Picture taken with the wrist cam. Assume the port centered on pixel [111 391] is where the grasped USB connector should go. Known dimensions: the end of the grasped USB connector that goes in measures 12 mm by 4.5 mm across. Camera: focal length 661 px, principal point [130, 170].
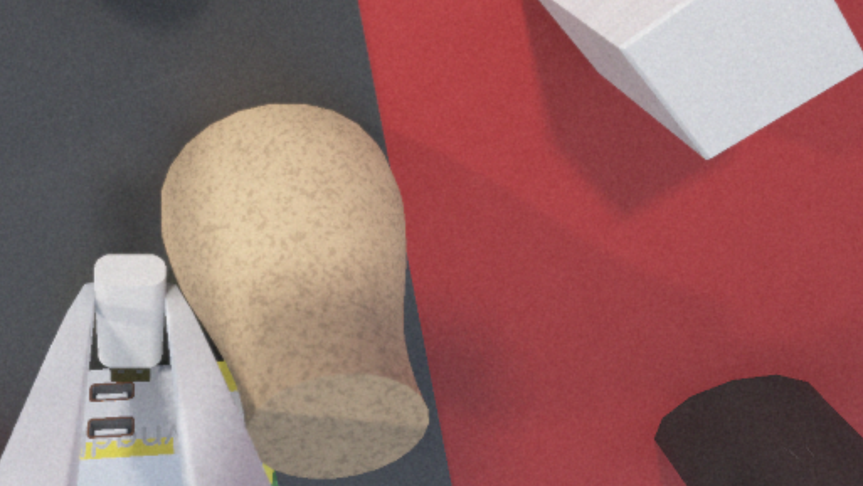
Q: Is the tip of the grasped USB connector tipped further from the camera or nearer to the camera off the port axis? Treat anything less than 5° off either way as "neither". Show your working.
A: If it were straight, the grasped USB connector would be seen about 38° from end-on
It's seen about 31° from end-on
Its tail end leans 38 - 31 = 7° nearer to the camera, so its tip points further from the camera
So: Further
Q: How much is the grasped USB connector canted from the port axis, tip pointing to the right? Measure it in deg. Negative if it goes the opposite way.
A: -5
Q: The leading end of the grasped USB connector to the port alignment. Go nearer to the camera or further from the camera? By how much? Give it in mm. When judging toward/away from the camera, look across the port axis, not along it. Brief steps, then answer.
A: Tip at [130, 375], port at [111, 391]
Gap along the axis ≈ 8.8 mm
Pushed straight in, it lands at [133, 392]
Its miss has a component of 5.9 px nearer to the camera
Scale that way ≈ 2.73 px/mm
Offset = 5.9 / 2.73 = 2.2 mm
So: Further, 2.2 mm
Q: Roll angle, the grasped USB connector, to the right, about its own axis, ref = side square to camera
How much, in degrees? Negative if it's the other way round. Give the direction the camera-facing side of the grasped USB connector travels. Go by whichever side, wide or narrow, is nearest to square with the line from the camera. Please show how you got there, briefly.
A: Across its tip, its midline runs from [110, 375] to [150, 375]
Square to the camera, that would run from [110, 375] to [150, 375]
So it's rolled about 0°
So: 0
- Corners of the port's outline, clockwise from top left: [92, 386], [131, 383], [131, 397], [91, 400]
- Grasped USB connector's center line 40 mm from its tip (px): [130, 293]
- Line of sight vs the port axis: 37°
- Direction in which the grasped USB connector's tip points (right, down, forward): [0.00, 0.74, 0.67]
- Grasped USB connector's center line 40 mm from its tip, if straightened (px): [113, 280]
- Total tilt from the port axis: 9°
